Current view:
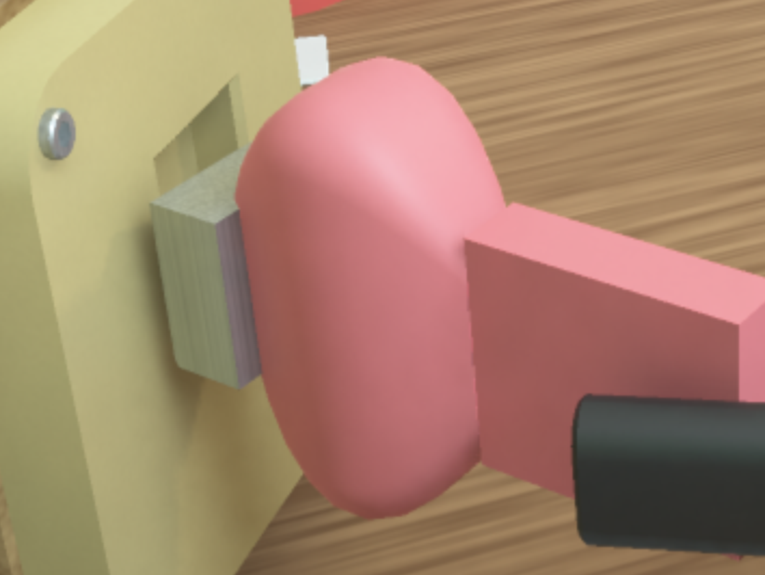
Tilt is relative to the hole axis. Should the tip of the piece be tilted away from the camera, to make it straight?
No
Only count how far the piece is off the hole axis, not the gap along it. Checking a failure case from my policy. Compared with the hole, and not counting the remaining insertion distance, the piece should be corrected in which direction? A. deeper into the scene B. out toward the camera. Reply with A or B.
A
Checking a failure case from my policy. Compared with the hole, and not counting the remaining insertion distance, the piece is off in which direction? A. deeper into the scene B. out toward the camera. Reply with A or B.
B
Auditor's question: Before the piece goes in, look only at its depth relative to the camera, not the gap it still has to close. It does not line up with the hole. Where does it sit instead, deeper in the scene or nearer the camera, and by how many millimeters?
Nearer the camera, 9.4 mm
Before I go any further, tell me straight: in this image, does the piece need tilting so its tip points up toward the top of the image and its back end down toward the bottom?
No
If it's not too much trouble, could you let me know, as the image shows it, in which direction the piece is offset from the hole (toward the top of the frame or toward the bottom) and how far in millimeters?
Toward the bottom of the frame, 4.0 mm
